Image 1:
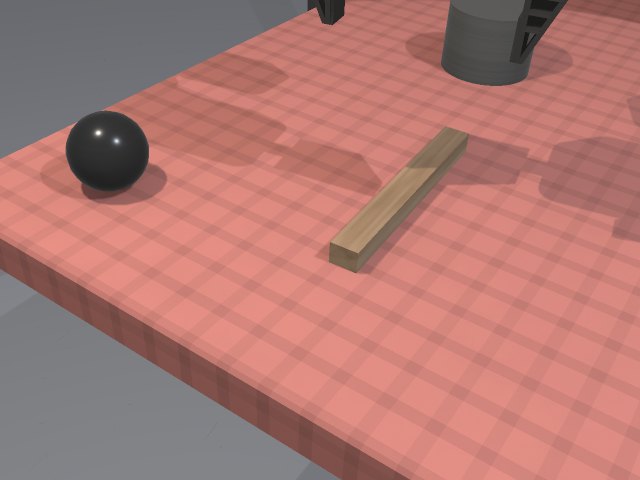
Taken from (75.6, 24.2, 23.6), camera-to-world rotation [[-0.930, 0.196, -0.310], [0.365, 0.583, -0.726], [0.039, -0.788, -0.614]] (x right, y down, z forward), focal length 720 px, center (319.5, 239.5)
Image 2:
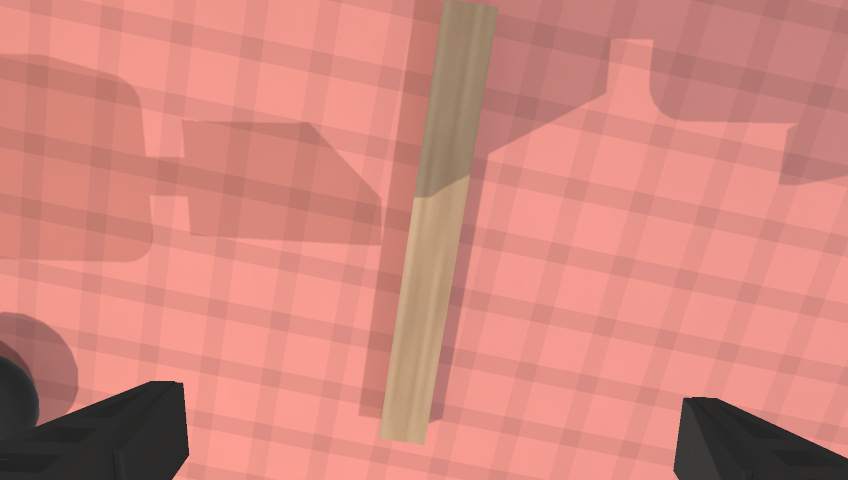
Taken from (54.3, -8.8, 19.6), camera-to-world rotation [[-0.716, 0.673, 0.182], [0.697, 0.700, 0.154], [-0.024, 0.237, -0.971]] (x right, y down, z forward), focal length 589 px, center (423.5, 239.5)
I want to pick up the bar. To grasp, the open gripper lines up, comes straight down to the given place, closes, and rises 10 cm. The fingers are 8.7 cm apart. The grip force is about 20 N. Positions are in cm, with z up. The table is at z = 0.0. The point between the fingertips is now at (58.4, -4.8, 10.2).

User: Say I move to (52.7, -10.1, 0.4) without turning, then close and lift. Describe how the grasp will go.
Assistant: It's held firmly, and lifts cleanly.
